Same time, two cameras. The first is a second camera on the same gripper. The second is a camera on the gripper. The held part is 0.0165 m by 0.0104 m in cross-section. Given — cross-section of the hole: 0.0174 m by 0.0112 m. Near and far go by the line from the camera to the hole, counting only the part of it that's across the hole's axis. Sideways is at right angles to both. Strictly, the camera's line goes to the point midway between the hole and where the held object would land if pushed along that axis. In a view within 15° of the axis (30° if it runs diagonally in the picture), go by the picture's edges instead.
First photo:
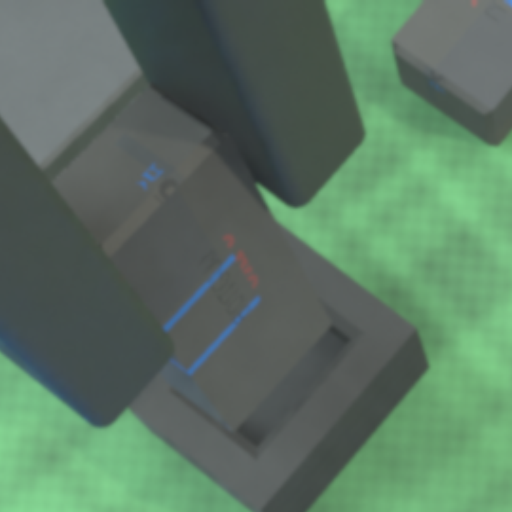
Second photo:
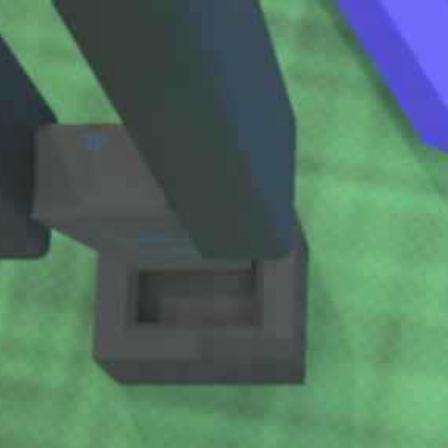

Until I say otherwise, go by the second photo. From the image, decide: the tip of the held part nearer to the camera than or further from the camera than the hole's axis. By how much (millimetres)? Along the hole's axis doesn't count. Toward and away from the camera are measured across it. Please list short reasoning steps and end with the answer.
The second photo: bottom at x=193, y=232, hole at x=195, y=283
The first photo: bottom at x=252, y=357, hole at x=267, y=361
Let g be the gap along the axis, d the offset away from the second photo's camera, and s the offset to the right in the second photo
s ≈ 3.5 mm
In the second photo it looks 6.0 mm out along the axis: 0.39 g + 0.92 d - 0.02 s = 6.0
In the first photo it looks 1.2 mm out along the axis: 0.38 g - 0.59 d - 0.72 s = 1.2
Solving: g = 12.1 mm, d = 1.5 mm
=> Further, 1.5 mm
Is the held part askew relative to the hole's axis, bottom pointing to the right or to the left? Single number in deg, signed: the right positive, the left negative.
+8
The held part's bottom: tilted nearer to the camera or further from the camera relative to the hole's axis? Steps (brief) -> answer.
Bottom at x=193, y=232
30 mm back along its center line: x=122, y=183
If it were straight, that would be at x=137, y=136
The difference has a component of 30.2 px nearer to the camera
At about 8.02 px/mm, that's 30.2 / 8.02 = 3.8 mm
Its rear end leans asin(3.8 / 30) = 7° that way, so its bottom points further from the camera
=> Further
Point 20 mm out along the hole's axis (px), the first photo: x=229, y=301
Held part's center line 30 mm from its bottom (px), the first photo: x=155, y=209
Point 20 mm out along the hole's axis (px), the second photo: x=162, y=232
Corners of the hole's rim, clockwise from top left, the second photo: x=137, y=247, x=255, y=247, x=252, y=320, x=133, y=320
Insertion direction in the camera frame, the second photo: [0.00, 0.20, 0.98]
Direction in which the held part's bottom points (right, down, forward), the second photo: [0.06, 0.02, 1.00]
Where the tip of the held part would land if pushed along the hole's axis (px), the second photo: x=210, y=263
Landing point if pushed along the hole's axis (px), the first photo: x=274, y=390
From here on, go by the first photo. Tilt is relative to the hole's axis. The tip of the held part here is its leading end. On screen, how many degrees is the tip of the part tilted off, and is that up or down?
9°, down
